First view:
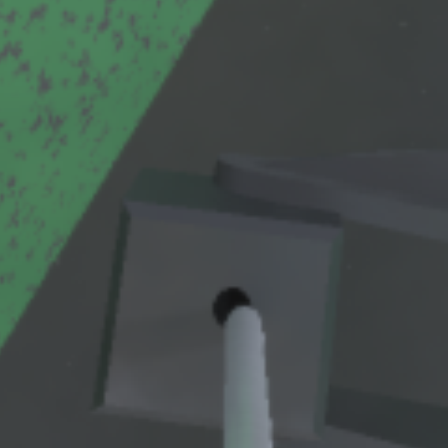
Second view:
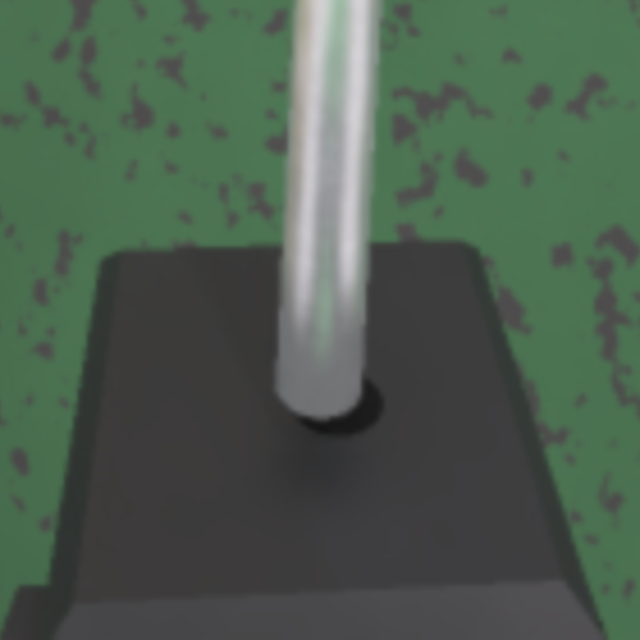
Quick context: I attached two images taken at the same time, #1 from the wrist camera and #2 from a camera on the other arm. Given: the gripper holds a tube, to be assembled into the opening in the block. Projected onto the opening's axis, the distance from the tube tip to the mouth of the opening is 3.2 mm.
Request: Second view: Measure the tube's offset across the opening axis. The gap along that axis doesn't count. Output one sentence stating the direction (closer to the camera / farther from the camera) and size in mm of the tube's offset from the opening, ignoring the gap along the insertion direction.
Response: The tube is 2.6 mm closer to the camera.

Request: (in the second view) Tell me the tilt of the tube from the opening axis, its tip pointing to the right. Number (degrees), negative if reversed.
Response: -2

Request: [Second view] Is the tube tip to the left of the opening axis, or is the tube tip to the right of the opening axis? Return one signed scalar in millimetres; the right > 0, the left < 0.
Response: -1.5

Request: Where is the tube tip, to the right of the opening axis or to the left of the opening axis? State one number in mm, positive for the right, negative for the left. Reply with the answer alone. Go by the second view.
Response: -1.5

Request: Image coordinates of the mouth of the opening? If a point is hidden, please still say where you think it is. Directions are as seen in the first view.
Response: x=232, y=308

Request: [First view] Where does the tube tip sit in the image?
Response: x=243, y=326

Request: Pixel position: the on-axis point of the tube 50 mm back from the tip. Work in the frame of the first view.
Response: x=247, y=435

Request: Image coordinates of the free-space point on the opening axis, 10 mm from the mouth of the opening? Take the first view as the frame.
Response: x=230, y=326

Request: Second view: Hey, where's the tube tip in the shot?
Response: x=318, y=386

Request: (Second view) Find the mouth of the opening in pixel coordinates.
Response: x=337, y=402

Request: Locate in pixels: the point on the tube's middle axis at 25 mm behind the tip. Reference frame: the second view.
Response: x=334, y=68

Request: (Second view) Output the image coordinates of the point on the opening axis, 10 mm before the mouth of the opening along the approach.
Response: x=338, y=279

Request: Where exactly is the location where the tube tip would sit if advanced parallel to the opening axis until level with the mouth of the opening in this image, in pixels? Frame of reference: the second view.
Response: x=318, y=426

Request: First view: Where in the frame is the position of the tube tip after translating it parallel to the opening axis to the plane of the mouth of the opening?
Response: x=244, y=320
